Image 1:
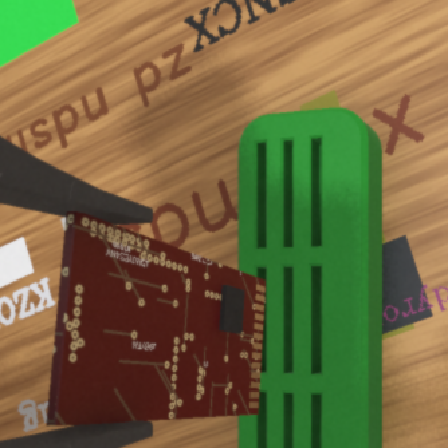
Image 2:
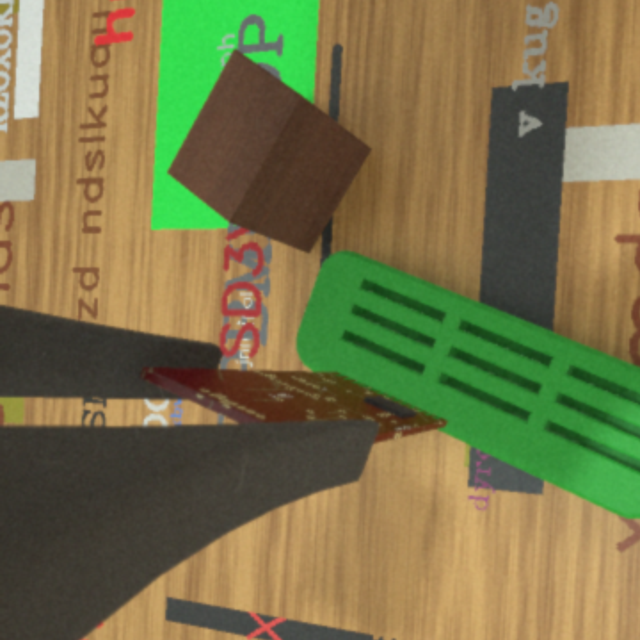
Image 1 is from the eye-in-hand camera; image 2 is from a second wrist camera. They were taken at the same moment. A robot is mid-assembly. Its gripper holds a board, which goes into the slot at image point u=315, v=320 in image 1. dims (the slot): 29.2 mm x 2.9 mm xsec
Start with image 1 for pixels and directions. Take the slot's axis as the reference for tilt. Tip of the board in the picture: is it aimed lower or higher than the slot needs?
lower

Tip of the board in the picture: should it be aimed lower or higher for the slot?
higher

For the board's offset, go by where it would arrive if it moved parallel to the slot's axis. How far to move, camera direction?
4 mm away from the camera.

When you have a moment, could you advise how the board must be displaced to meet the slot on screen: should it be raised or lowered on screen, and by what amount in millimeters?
Raised, 6 mm

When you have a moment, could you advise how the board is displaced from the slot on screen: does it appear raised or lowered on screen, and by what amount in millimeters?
Lowered, 6 mm
